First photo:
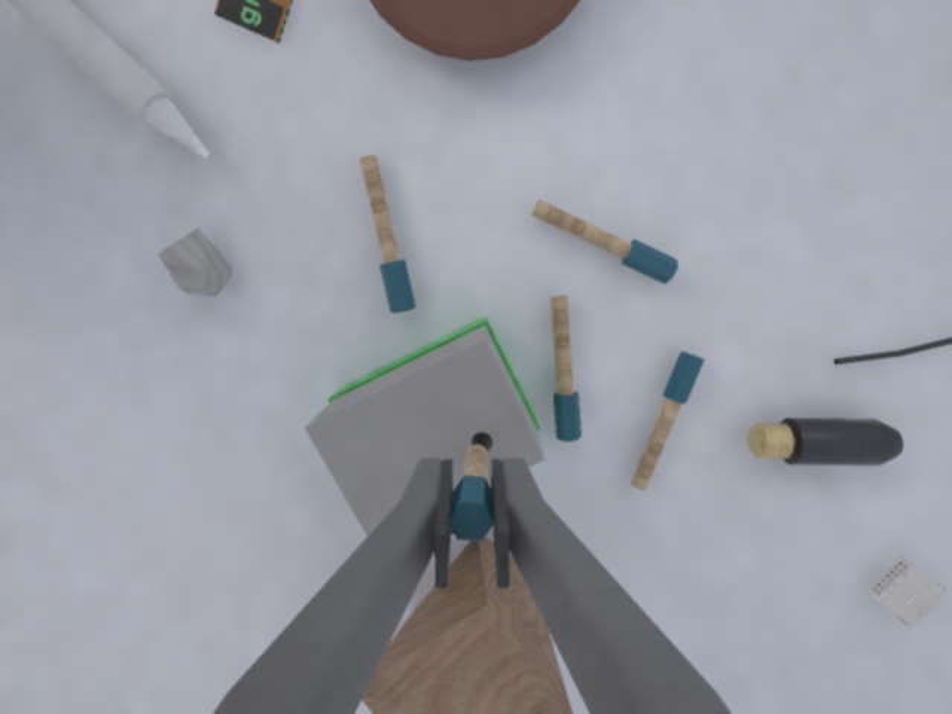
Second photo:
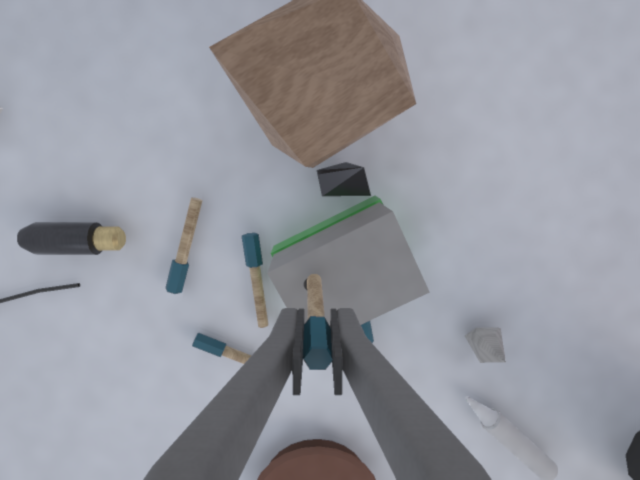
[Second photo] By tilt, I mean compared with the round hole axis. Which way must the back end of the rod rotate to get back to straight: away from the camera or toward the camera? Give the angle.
Toward the camera, 7°
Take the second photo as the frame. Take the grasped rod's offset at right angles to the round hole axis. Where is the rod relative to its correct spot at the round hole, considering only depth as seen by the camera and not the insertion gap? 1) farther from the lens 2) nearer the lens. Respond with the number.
2
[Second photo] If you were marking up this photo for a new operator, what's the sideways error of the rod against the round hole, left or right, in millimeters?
Right, 1.6 mm
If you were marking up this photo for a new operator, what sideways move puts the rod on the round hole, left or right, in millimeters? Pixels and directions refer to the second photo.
Left, 1.6 mm
